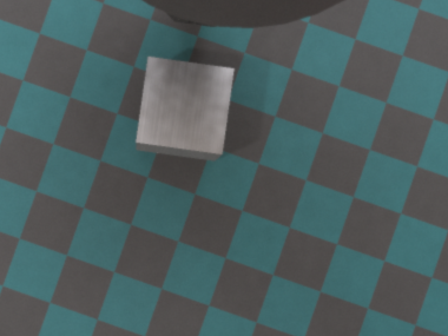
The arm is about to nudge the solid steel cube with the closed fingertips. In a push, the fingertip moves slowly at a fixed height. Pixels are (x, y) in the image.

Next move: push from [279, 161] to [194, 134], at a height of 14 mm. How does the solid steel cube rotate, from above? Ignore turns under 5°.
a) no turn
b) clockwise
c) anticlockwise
b

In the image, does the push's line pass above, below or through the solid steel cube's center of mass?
Below it
